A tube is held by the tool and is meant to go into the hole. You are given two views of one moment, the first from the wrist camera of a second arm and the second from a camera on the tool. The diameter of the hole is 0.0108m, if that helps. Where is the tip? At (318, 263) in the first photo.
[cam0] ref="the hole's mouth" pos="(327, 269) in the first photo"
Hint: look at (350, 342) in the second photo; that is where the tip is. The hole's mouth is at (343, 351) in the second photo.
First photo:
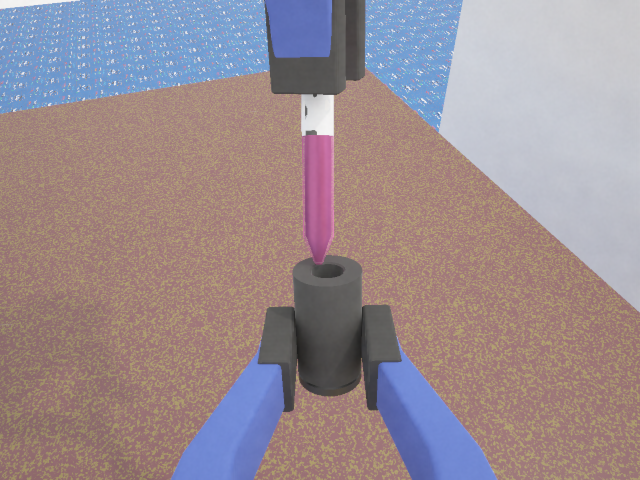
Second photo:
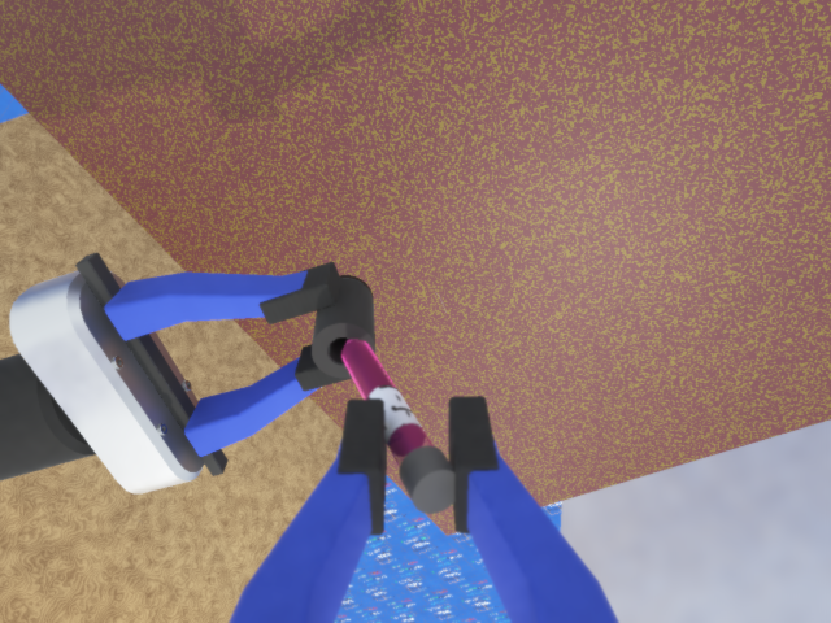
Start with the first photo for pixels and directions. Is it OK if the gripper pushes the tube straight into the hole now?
No. Tilt the tube's tail end 15 deg nearer to the camera, pivoting on its tip. Move the tube 2.8 mm to the right and 3.7 mm nearer to the camera. Then slide it straight in.
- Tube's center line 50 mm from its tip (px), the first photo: (317, 111)
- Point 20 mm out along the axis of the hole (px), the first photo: (325, 212)
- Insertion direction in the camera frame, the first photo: [0.03, 0.92, 0.39]
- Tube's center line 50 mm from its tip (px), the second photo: (392, 414)
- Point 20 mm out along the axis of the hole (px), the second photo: (342, 382)
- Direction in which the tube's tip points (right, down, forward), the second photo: [-0.33, -0.37, 0.87]
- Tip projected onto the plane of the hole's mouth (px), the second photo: (350, 341)
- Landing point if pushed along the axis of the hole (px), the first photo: (318, 265)
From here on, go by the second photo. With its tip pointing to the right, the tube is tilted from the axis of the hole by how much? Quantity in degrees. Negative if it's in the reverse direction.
-14
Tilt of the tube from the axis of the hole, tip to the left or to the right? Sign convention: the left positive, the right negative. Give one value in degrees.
14
